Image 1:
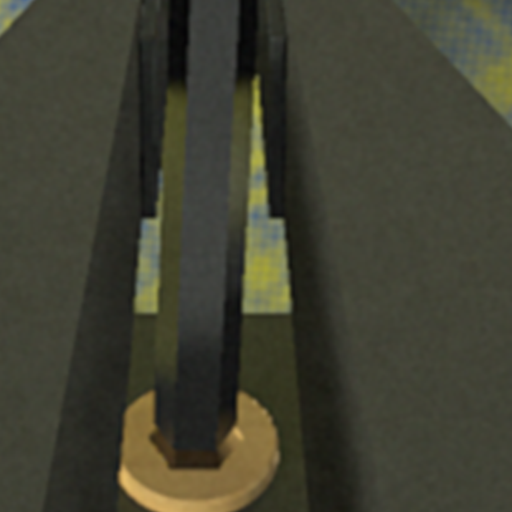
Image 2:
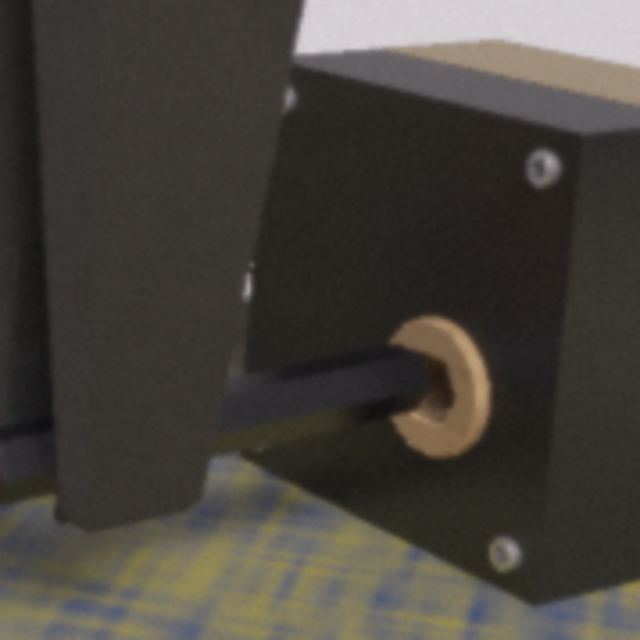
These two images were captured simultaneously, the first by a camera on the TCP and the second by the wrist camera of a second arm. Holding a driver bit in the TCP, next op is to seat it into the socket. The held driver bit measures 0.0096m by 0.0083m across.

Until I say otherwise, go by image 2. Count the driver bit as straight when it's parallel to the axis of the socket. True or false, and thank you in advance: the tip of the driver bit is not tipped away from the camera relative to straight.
True

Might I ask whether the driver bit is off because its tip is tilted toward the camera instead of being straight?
Yes

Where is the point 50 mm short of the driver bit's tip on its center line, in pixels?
(89, 446)

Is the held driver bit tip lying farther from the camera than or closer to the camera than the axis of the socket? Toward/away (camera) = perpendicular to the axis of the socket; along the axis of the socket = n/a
Closer

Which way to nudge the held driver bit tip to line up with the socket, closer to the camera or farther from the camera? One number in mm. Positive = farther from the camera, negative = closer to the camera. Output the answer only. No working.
1

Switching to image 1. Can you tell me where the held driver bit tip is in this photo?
(194, 428)

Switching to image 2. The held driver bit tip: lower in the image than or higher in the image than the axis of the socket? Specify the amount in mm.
Higher, 2 mm

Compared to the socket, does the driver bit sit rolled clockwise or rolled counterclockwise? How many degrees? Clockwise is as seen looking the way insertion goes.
0°

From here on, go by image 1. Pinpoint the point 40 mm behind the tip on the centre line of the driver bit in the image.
(209, 98)

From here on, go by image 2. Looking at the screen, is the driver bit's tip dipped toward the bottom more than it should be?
No

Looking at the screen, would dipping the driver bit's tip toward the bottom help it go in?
Yes

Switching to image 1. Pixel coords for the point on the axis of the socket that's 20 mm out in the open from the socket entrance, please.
(194, 286)

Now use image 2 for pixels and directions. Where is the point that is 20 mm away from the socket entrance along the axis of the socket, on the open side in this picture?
(311, 409)

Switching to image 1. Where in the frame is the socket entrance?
(195, 437)

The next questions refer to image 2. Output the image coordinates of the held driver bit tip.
(411, 376)

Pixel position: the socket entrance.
(428, 388)

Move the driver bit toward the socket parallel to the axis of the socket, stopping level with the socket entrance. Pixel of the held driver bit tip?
(429, 372)

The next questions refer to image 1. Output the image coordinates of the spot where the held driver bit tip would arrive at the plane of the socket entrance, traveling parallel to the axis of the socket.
(194, 452)

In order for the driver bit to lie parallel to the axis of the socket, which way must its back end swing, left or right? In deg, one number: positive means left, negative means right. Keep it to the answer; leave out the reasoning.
2
